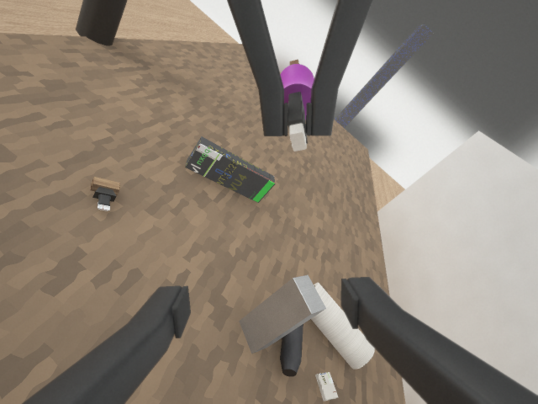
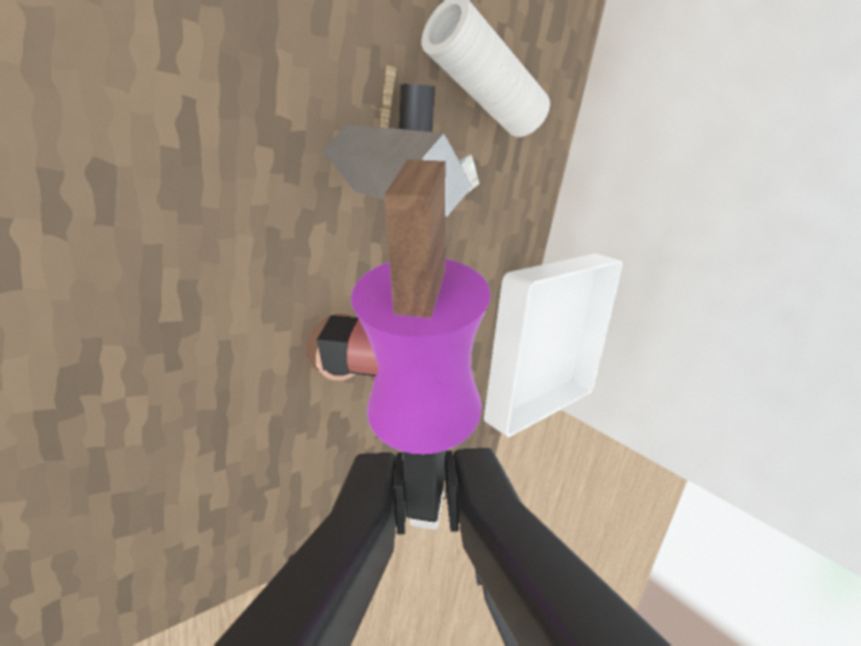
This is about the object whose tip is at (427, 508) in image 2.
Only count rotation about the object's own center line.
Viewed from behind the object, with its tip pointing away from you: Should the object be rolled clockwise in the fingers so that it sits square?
no
